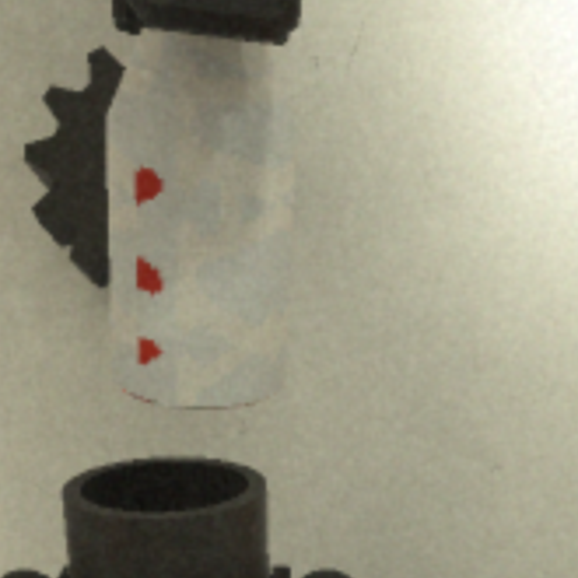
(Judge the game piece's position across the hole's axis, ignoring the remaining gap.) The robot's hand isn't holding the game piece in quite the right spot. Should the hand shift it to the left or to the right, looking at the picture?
It should shift it to the left.
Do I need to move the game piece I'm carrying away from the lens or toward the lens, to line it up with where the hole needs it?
I need to move it away from the lens.
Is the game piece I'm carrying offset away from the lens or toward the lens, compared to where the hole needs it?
It's offset toward the lens.
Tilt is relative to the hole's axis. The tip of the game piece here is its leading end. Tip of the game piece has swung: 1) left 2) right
1
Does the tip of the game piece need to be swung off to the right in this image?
Yes.
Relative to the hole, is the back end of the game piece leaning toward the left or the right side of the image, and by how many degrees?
Toward the right side, 3 degrees
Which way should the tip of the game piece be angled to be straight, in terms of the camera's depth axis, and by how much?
Toward the camera, 7°
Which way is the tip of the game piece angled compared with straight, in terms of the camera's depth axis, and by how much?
Away from the camera, 7°
